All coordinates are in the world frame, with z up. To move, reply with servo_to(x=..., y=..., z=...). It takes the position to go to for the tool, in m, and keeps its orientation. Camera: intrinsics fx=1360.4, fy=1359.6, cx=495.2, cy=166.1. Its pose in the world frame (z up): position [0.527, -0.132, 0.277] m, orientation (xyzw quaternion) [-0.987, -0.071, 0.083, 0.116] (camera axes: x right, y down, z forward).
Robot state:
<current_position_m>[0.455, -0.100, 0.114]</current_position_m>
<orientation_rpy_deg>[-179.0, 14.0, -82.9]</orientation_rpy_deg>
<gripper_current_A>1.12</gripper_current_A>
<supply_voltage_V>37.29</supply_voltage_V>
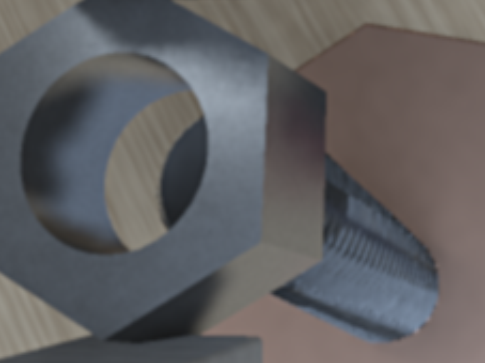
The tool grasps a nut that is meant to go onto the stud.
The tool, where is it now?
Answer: [0.455, -0.100, 0.114]
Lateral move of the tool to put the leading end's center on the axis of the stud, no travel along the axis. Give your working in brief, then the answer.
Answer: Now at [0.455, -0.100, 0.114]
Move by [0.002, 0.003, 0.000]
x: 0.455 + 0.002 = 0.457
y: -0.100 + 0.003 = -0.097
z: 0.114 + 0.000 = 0.114
Final answer: servo_to(x=0.457, y=-0.097, z=0.114)
